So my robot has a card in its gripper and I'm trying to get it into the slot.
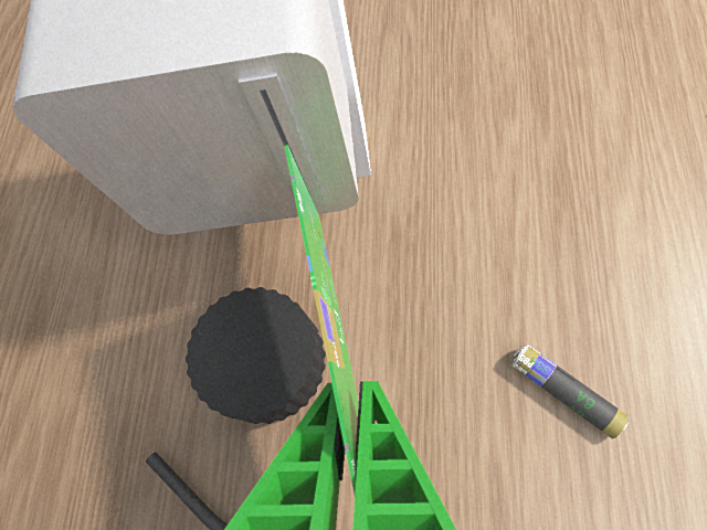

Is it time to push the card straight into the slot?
No. Tilt the card's rear end 7.3 degrees left and 5.2 degrees closer to the camera, pivoting on its tip. Move the card 3.6 mm left and 13.1 mm closer to the camera. Then guide it straight in.
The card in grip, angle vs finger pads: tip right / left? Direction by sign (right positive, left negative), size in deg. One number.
-10.5
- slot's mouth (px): (290, 153)
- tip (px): (304, 186)
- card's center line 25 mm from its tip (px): (320, 265)
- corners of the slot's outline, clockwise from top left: (260, 92), (266, 91), (311, 197), (307, 198)
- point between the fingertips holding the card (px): (354, 396)
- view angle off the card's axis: 65.5 degrees
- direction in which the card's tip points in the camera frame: [-0.21, -0.94, 0.26]
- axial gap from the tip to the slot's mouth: 3.1 mm
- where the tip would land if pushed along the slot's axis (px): (304, 177)
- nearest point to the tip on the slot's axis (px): (290, 163)
